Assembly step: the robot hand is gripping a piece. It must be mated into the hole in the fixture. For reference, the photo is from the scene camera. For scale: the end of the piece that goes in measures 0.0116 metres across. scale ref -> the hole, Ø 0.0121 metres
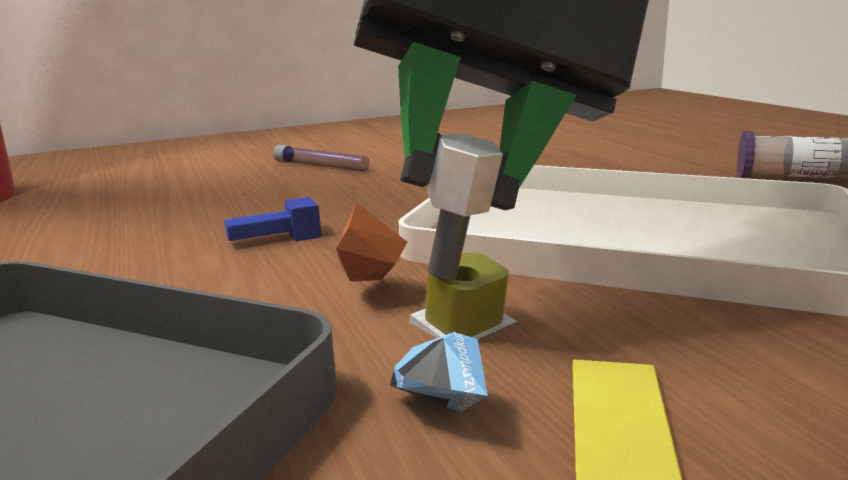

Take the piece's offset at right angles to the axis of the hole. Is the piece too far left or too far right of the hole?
left

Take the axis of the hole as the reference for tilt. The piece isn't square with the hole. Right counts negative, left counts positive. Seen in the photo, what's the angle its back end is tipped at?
-6.9°

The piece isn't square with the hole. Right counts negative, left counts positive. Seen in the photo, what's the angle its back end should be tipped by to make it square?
6.9°

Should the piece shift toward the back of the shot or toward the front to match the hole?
Toward the back

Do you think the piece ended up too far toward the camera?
Yes
